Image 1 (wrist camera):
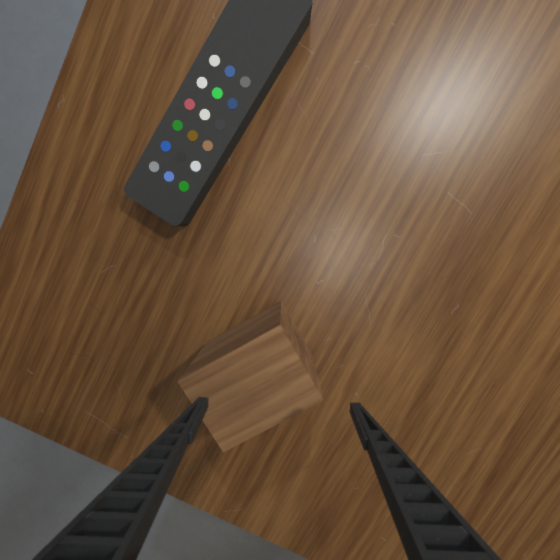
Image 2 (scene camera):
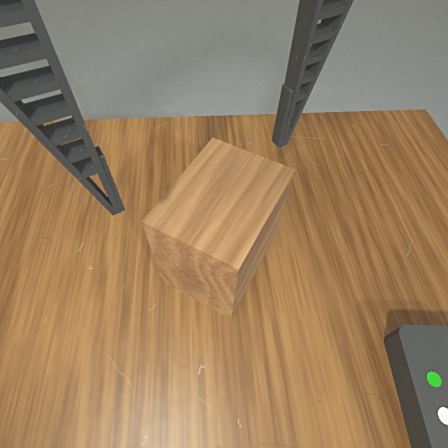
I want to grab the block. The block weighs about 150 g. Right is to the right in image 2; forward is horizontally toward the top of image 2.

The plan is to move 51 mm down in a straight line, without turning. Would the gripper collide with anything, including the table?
Yes.
